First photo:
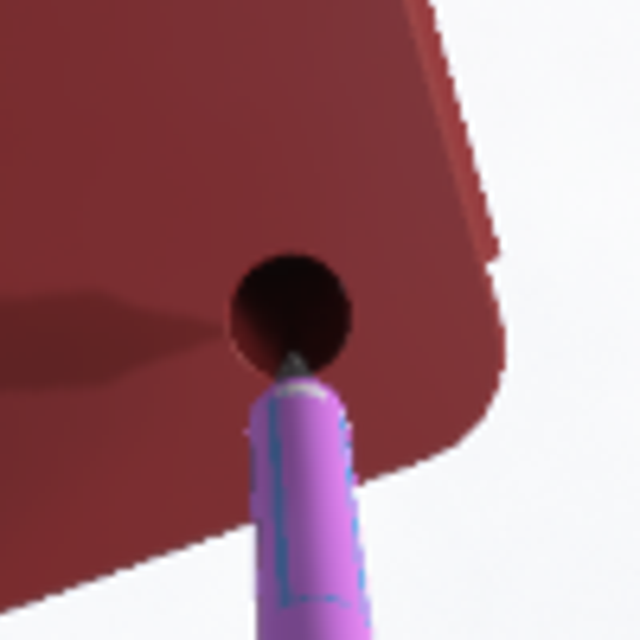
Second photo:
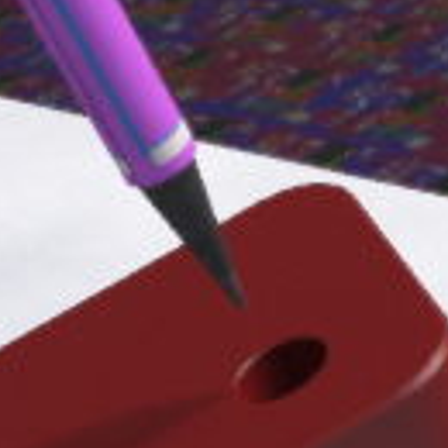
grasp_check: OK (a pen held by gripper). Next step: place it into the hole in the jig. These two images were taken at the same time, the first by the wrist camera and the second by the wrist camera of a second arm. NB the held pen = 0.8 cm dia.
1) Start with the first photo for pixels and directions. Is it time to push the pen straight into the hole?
Yes. It's lined up and straight, so push it straight in.
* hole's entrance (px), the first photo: (289,318)
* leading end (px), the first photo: (291,357)
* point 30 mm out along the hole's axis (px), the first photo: (299,432)
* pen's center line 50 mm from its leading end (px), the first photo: (309,574)
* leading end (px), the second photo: (243,308)
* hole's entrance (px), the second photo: (280,369)
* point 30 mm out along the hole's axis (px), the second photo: (150,139)
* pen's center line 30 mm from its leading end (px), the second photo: (107,69)
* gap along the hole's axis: 8.8 mm
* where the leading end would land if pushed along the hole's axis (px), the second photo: (279,372)
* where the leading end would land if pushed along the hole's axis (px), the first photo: (288,326)
